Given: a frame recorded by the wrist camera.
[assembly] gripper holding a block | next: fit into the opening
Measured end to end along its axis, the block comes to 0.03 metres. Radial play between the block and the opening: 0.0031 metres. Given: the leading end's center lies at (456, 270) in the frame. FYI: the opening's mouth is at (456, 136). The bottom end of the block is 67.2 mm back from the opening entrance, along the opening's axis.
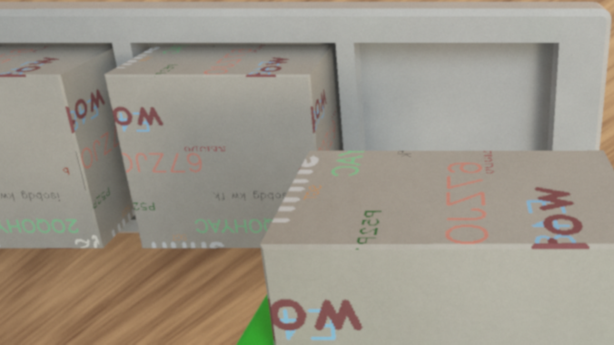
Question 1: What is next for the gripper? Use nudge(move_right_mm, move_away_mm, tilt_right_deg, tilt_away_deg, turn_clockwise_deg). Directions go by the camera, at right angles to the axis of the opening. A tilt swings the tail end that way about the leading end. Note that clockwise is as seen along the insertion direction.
nudge(0.0, 1.6, 0, 0, 0)

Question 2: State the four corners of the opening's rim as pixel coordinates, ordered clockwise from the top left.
(353, 42), (559, 42), (548, 219), (364, 219)

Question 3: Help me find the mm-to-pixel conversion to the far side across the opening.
2.9

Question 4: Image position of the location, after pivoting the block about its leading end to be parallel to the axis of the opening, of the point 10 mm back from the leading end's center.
(456, 305)

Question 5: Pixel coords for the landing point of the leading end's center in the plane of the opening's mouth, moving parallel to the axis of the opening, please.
(456, 131)

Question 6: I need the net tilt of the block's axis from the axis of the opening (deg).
0
